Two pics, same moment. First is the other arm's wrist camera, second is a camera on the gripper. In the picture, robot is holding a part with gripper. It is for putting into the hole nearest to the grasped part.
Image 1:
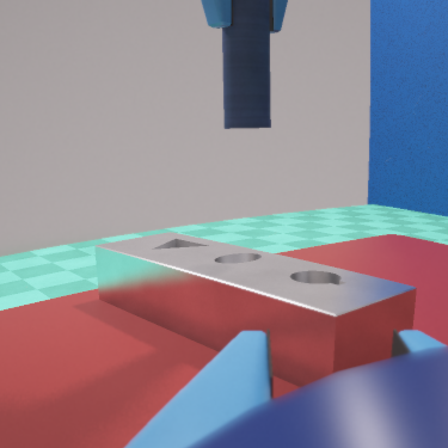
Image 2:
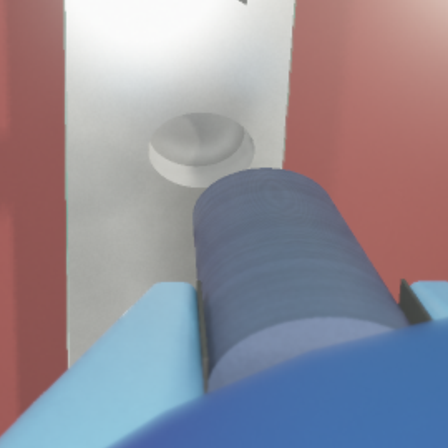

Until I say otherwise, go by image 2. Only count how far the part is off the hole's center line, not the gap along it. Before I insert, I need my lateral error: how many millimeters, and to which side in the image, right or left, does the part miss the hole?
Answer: 9 mm, right

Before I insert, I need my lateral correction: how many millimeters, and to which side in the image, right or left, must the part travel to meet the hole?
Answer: 9 mm, left
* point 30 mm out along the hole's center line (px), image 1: x=237, y=205
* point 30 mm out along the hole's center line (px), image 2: x=208, y=174
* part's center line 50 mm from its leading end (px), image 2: x=294, y=306
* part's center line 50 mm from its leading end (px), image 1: x=246, y=39
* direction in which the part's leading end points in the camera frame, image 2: [0.01, -0.37, 0.93]
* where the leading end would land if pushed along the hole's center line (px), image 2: x=232, y=148
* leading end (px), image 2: x=263, y=217
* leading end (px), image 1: x=247, y=128
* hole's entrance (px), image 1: x=238, y=258

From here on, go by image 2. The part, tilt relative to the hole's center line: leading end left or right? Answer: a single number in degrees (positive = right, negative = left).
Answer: 2

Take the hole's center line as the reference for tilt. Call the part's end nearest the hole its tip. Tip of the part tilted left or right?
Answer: Right
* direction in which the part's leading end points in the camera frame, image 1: [0.02, 0.92, 0.40]
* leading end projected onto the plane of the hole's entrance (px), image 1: x=248, y=255
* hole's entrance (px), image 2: x=201, y=150

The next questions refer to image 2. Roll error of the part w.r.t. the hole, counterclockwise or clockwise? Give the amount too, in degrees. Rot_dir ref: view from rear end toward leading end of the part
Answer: counterclockwise, 2 degrees
